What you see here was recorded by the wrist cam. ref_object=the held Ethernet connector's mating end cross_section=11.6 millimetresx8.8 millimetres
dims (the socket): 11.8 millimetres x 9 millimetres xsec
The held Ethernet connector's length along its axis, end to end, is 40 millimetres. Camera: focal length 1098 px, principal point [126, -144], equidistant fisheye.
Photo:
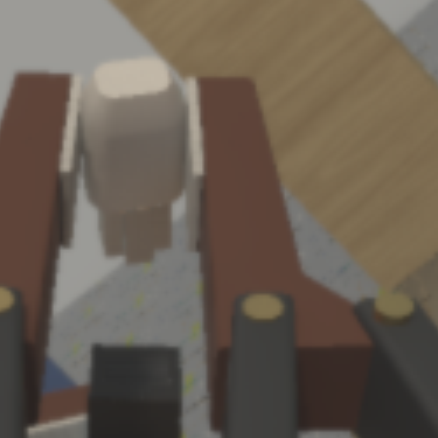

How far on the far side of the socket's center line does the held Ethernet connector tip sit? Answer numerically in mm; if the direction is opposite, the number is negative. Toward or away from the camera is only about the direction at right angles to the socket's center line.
7.8
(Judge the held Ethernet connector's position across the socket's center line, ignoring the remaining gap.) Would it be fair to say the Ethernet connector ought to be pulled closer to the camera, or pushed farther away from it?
pulled
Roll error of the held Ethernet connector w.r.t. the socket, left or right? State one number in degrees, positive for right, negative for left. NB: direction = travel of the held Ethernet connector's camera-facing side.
11
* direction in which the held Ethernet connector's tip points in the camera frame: [0.01, 0.85, 0.52]
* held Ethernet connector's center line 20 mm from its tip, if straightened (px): [137, 141]
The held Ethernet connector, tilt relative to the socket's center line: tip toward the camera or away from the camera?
away
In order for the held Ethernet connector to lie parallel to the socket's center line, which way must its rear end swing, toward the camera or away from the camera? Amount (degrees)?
18° away
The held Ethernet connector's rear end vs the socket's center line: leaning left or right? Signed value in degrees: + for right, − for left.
-2
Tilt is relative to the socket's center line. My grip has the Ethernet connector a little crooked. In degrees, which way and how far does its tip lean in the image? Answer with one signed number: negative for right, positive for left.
-2°
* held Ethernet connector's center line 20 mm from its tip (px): [133, 164]
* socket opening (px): [135, 370]
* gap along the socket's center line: 23.8 mm
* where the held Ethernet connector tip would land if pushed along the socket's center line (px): [131, 344]
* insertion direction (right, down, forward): [-0.02, 0.97, 0.23]
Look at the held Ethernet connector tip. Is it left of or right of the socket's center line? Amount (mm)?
1.0 mm left
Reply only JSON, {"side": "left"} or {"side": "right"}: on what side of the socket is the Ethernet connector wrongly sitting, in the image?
{"side": "left"}
